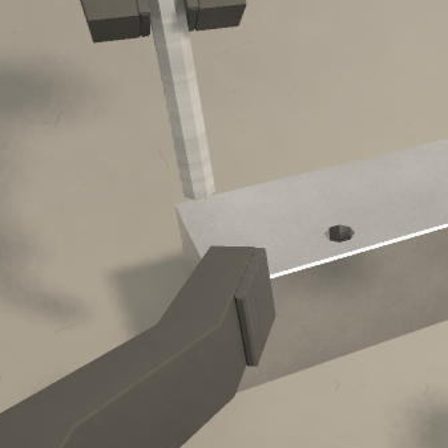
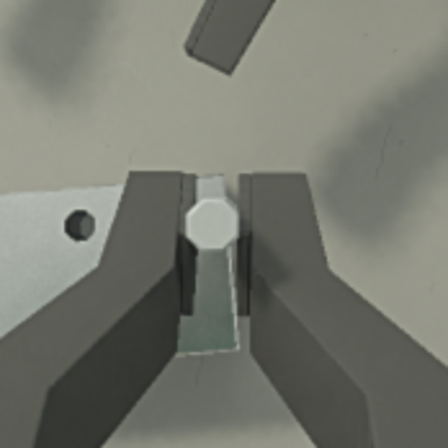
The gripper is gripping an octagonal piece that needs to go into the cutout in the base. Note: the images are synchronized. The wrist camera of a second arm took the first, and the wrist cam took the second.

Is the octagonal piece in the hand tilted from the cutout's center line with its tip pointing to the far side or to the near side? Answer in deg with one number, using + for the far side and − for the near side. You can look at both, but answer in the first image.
-3
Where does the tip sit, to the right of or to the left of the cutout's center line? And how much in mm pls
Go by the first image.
Left, 30.6 mm
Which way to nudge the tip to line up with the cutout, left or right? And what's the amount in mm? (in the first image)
Right, 30.6 mm
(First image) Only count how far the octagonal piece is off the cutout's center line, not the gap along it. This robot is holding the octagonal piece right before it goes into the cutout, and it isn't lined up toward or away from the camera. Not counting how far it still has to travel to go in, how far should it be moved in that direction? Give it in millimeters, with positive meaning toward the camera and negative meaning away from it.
-7.9 mm
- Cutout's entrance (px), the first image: (339, 233)
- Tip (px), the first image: (199, 192)
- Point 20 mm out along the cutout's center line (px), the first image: (336, 165)
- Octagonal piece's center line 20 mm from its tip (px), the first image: (184, 109)
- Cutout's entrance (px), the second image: (79, 225)
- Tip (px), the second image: (220, 212)
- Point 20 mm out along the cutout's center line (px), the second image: (64, 223)
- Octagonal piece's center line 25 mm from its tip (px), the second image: (218, 215)
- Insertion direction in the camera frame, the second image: [0.02, 0.10, 0.99]
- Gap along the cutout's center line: 21.0 mm
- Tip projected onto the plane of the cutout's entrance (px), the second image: (221, 215)
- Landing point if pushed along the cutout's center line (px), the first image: (211, 267)
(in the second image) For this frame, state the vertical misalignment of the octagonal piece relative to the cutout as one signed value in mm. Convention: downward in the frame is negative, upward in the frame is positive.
+2.2 mm
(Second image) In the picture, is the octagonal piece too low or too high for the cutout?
It's too high in the picture.
